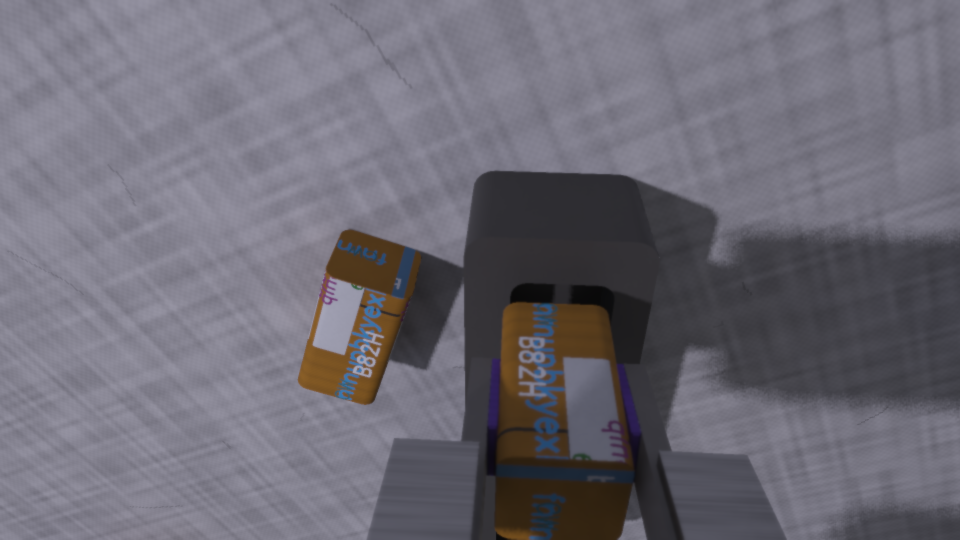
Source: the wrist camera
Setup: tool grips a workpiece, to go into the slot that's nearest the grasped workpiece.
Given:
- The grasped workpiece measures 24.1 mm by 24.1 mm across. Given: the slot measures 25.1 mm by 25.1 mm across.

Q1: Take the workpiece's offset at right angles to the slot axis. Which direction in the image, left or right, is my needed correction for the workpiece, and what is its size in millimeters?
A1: Right, 1.9 mm
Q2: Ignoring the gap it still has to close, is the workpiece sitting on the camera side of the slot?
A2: Yes
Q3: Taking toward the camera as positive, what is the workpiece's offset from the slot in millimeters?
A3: 1.6 mm
